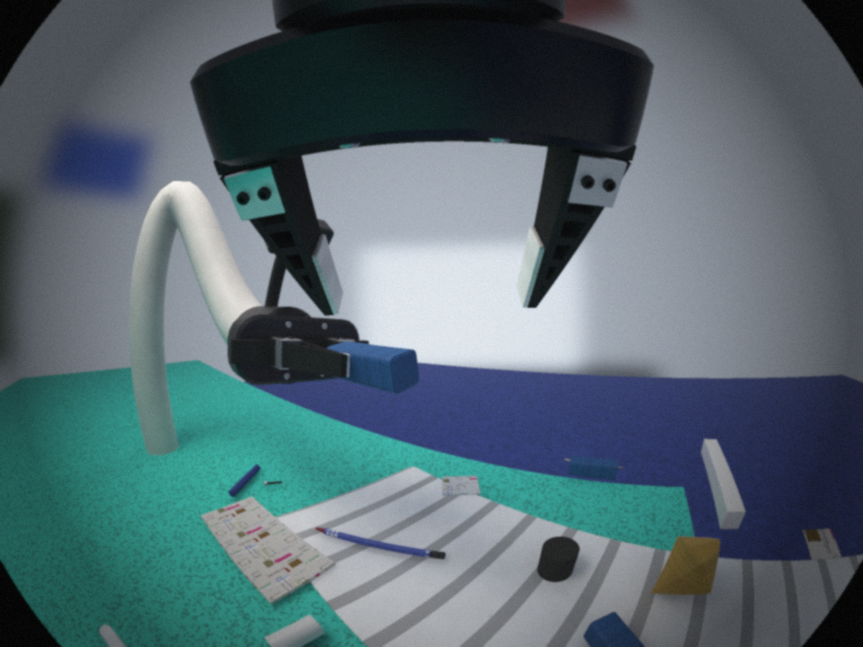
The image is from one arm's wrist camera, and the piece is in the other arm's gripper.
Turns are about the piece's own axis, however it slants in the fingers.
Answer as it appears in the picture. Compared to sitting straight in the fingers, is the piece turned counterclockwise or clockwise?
Counterclockwise

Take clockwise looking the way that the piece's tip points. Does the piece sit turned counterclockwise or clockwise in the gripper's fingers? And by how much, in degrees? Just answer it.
13.1° clockwise

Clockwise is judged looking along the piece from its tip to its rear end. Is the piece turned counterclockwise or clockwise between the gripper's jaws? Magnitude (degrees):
13.1° counterclockwise

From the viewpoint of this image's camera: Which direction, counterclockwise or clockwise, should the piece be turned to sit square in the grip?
Clockwise
